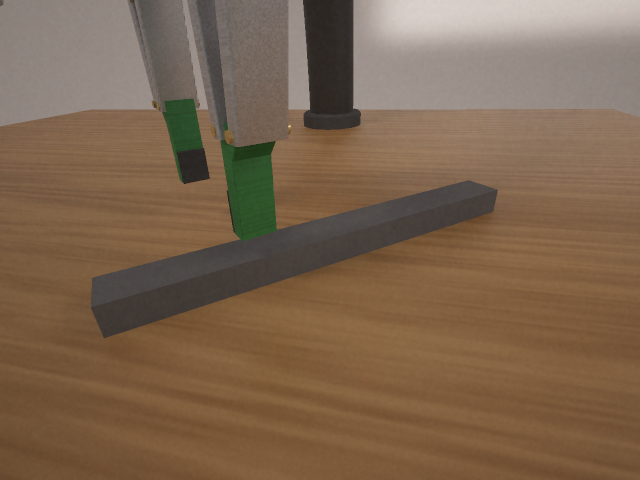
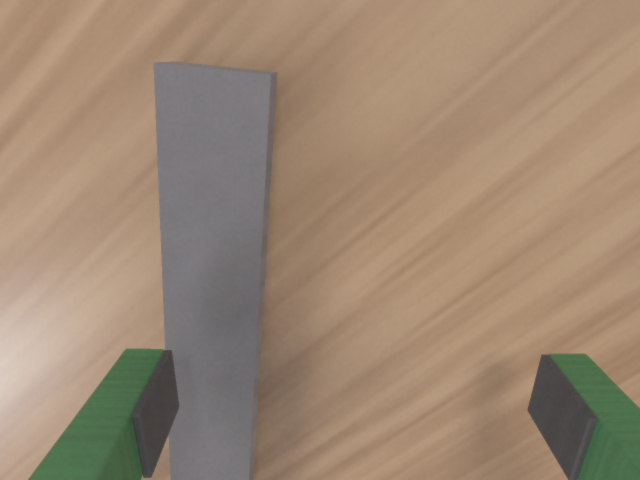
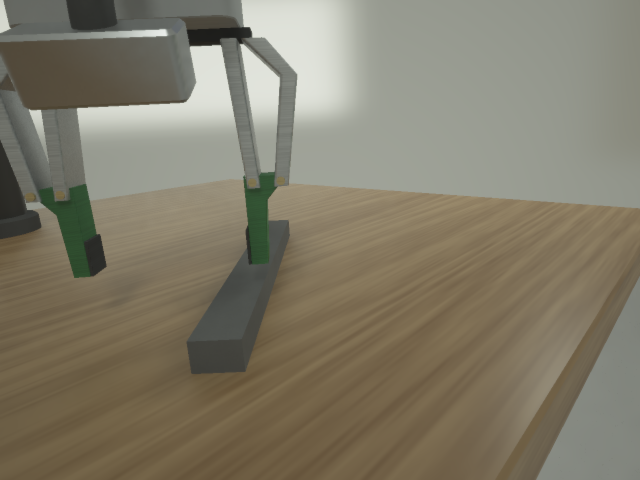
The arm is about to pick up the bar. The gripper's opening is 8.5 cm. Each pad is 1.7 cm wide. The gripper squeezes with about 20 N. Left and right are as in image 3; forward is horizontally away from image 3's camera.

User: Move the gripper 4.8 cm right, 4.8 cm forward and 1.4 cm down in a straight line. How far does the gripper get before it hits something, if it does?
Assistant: All the way
